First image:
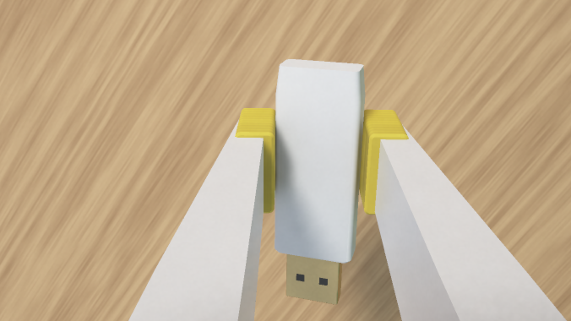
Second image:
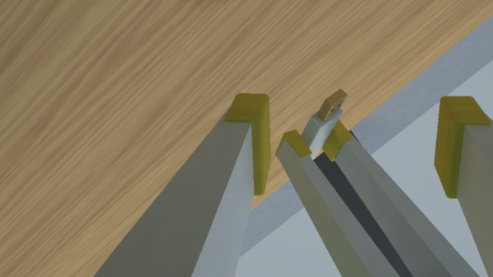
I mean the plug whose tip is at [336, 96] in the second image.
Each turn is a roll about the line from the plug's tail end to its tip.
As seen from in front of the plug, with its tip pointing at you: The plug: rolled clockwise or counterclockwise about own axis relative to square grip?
counterclockwise
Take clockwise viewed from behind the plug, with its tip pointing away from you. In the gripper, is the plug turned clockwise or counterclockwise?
clockwise
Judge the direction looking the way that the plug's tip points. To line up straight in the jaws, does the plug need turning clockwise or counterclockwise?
counterclockwise
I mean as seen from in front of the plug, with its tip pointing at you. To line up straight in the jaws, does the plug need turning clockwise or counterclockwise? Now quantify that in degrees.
clockwise, 15°
